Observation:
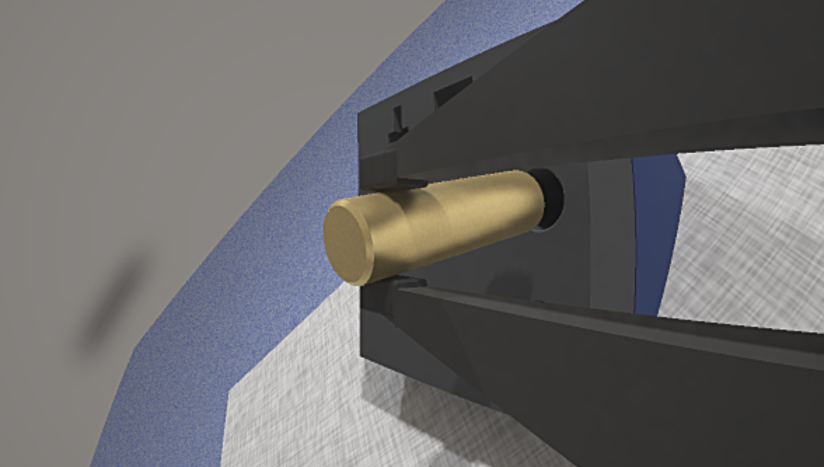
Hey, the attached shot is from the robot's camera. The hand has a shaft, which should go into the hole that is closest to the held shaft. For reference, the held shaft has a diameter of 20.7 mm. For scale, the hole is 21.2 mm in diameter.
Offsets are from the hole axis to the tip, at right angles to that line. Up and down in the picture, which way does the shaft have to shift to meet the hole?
Up
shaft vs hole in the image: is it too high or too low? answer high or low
low
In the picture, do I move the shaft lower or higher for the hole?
Move it higher in the picture.
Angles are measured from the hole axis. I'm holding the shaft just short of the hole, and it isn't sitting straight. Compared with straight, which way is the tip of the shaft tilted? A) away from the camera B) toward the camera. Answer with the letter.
A
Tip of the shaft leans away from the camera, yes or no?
Yes
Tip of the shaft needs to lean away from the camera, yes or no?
No
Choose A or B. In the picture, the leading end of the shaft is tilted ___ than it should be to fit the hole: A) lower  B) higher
B
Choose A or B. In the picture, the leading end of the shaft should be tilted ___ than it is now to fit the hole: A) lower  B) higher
A
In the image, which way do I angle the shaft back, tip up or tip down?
Tip down
